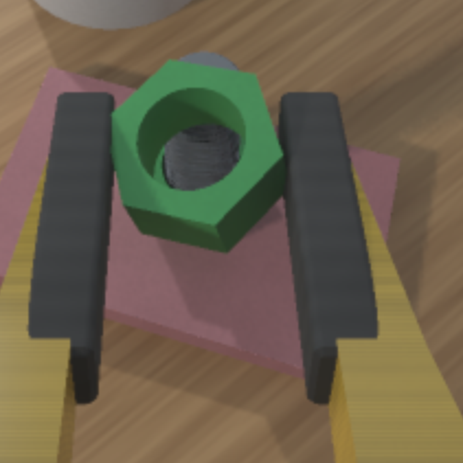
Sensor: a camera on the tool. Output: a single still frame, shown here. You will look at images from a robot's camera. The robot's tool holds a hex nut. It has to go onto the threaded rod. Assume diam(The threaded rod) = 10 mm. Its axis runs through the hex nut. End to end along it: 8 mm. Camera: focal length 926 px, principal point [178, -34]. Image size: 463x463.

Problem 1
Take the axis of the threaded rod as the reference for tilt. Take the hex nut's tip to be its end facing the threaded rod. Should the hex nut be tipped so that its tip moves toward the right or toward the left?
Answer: Its tip should move toward the left.
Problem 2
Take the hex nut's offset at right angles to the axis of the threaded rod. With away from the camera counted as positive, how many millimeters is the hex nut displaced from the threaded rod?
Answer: -12.9 mm
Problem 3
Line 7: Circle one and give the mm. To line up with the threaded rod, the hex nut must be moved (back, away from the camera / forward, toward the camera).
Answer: Back, away from the camera, 12.9 mm
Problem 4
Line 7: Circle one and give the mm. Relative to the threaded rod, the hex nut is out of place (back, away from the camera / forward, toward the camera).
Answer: Forward, toward the camera, 12.9 mm
